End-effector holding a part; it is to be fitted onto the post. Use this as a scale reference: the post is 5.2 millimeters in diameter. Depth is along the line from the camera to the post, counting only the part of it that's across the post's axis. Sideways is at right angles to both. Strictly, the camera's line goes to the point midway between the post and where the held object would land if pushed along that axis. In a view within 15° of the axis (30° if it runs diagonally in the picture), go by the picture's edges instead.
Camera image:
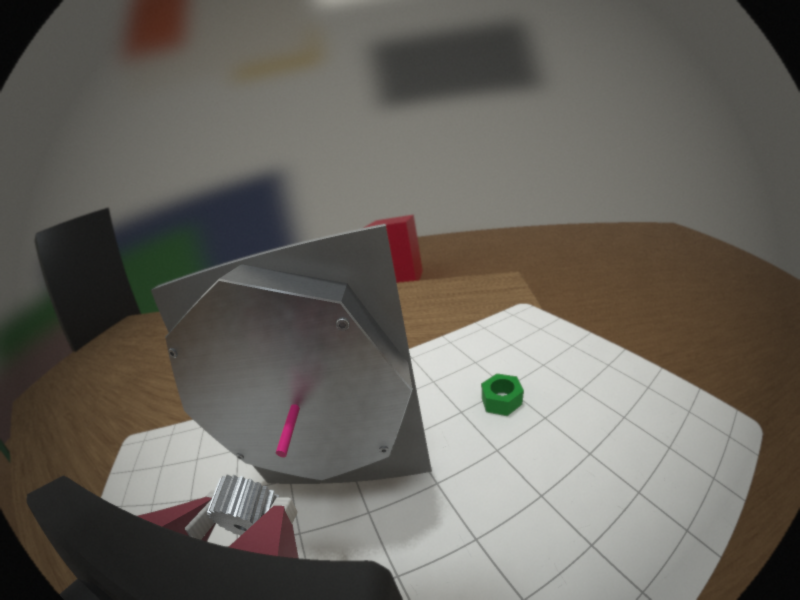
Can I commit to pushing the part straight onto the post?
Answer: No. Move the part 7.8 mm to the right and 5.9 mm nearer to the camera. Then push it straight on.

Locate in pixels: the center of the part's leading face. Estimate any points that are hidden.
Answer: [250, 493]

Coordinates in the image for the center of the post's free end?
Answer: [281, 454]

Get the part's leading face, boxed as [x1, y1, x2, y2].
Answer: [222, 476, 279, 507]

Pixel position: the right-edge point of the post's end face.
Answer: [286, 456]

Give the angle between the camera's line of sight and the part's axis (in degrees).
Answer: 66°

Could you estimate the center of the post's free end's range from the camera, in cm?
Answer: 13.6 cm

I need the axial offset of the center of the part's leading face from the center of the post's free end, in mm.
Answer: 22.0 mm

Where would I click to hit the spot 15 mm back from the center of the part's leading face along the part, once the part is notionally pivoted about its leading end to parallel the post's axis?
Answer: [241, 523]

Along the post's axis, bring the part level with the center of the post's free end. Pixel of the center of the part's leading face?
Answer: [263, 454]

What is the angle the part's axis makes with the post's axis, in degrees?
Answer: 0°
